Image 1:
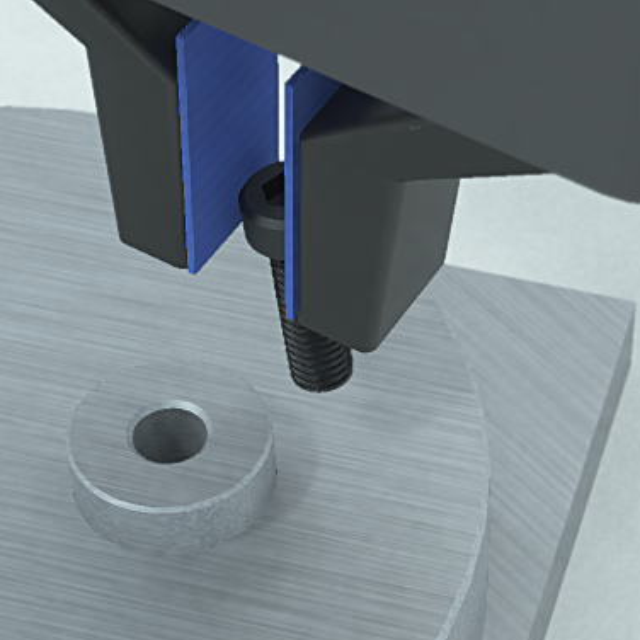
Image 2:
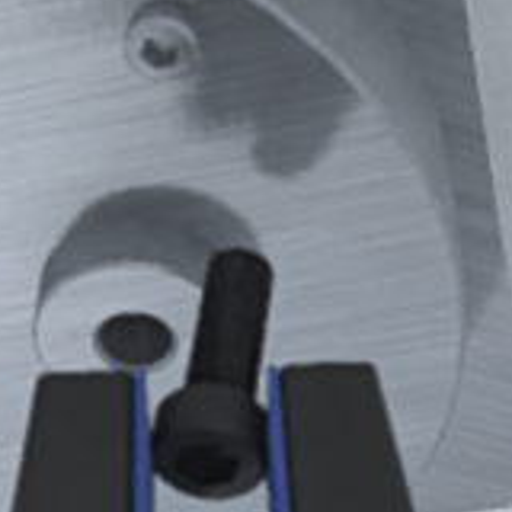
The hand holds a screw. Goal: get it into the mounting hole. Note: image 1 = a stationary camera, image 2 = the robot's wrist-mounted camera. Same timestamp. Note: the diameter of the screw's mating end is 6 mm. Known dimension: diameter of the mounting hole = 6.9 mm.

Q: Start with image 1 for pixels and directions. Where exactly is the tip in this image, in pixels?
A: (322, 372)

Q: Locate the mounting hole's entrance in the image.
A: (169, 431)

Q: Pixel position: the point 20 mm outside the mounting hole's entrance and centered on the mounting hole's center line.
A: (149, 276)

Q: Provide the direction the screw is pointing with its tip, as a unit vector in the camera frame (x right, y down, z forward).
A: [0.05, 0.68, 0.73]

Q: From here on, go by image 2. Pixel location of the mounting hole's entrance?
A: (135, 343)

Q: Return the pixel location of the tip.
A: (240, 272)

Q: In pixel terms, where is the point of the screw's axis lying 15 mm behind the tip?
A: (218, 399)

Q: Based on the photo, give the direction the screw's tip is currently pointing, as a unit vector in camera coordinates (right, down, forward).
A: [0.11, -0.75, 0.65]

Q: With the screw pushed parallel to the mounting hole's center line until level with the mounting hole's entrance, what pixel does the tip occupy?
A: (241, 250)

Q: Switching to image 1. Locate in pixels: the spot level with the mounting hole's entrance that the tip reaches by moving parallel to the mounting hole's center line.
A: (323, 392)

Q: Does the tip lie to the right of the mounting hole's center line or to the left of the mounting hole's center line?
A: Right

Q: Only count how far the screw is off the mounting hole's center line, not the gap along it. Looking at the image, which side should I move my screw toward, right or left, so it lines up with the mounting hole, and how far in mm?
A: Left, 14.4 mm

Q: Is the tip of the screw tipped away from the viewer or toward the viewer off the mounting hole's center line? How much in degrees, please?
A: 3° toward

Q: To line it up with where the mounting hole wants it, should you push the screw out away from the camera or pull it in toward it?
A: Pull in

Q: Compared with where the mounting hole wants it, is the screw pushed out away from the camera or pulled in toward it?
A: Pushed out

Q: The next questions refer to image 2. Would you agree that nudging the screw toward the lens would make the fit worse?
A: Yes

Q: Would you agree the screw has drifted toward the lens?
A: Yes
